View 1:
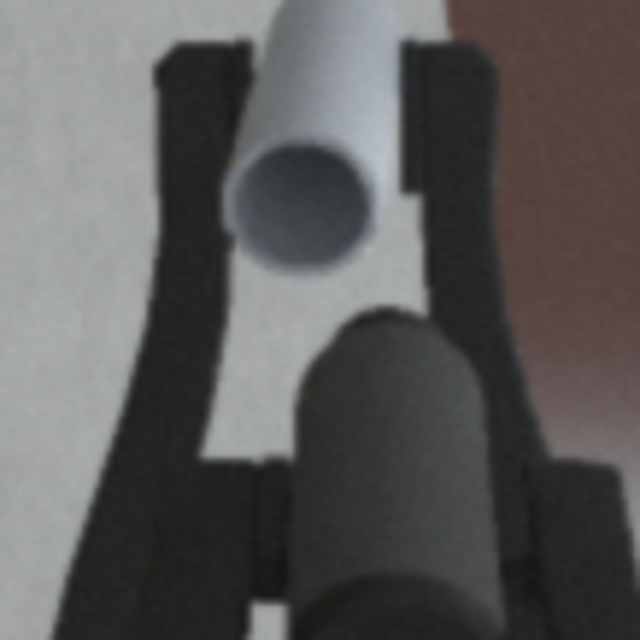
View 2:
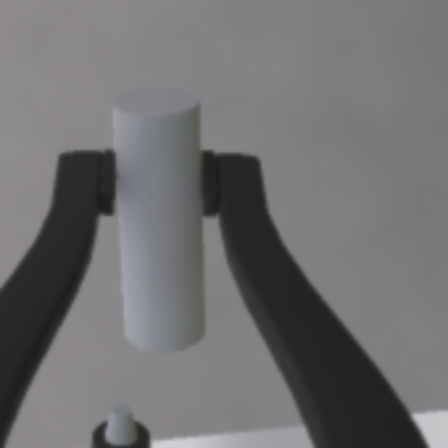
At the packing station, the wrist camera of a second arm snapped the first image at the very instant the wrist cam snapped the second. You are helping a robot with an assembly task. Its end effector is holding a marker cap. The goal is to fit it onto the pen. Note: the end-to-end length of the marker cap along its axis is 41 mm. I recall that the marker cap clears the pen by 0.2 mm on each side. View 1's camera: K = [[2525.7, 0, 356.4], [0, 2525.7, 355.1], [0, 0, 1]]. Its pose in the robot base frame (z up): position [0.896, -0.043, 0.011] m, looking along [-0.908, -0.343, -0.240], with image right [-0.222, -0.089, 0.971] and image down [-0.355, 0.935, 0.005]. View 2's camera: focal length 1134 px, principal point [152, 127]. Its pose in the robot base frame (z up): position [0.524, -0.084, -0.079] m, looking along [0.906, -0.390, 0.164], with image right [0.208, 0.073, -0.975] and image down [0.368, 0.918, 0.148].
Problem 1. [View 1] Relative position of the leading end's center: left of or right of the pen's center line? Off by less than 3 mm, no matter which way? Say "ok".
Left
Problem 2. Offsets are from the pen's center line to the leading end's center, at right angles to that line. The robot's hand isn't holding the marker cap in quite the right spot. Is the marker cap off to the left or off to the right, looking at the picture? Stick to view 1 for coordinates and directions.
It's off to the left.
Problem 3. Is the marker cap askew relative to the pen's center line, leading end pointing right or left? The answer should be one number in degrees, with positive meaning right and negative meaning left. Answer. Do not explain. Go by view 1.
-4
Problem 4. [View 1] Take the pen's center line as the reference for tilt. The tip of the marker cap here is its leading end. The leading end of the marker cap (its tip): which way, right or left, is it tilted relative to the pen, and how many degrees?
Left, 4°
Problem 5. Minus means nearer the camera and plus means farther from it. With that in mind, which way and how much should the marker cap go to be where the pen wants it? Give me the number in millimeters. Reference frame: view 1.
+6 mm
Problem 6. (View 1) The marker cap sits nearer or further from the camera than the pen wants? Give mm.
Nearer, 6 mm.
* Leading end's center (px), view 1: [301, 206]
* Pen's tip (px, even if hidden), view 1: [386, 333]
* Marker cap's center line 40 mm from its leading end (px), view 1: [335, 48]
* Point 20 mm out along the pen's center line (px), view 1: [384, 236]
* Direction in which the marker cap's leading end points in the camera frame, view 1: [-0.06, 0.44, -0.90]
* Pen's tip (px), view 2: [121, 410]
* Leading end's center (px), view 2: [165, 332]
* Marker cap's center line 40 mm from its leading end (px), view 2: [156, 107]
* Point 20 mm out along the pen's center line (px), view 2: [123, 303]
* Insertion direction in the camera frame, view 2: [-0.02, 0.94, 0.35]
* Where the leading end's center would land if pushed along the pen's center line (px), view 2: [163, 388]
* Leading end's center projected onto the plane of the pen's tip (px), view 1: [298, 259]
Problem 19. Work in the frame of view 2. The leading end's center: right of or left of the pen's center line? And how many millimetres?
Right, 7 mm
